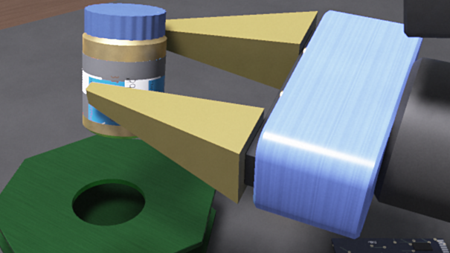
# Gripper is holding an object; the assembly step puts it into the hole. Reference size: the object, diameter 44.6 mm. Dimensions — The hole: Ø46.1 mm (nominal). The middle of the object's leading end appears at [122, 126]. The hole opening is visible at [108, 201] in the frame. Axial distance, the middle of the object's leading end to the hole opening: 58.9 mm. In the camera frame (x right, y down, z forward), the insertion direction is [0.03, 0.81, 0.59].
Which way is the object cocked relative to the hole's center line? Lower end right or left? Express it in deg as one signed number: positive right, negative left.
-5.3
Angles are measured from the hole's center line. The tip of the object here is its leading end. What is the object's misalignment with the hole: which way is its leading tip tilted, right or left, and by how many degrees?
Left, 5.3 degrees
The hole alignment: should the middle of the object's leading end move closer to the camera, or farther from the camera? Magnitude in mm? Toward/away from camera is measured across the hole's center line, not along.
Farther, 7.1 mm
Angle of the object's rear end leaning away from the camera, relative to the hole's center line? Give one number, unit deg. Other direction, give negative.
+13.1
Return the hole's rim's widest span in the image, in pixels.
74 px
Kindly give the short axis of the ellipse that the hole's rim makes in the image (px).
46 px
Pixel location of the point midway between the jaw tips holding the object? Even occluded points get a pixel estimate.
[115, 59]
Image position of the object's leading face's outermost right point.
[158, 126]
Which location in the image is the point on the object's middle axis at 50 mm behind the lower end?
[124, 36]
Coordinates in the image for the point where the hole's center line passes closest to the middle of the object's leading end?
[101, 121]
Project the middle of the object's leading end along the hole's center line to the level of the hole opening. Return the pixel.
[128, 206]
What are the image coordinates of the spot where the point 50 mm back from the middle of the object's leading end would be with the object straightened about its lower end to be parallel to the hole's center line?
[117, 43]
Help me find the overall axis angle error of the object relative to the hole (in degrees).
14.1 deg
